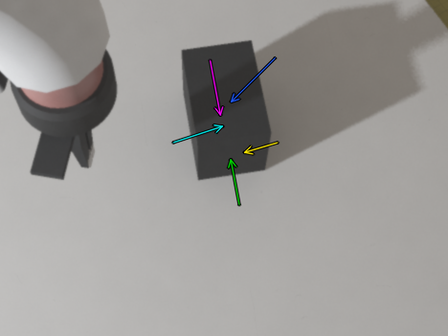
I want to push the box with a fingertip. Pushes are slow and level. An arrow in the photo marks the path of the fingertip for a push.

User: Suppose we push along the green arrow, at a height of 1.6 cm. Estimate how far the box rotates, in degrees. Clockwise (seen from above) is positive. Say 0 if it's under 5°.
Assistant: 0
